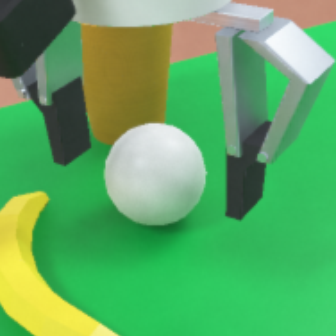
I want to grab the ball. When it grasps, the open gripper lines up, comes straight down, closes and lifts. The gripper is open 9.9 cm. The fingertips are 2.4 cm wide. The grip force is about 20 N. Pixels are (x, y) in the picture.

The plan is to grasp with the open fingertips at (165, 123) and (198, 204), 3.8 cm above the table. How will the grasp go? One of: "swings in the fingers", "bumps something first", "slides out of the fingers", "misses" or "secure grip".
secure grip
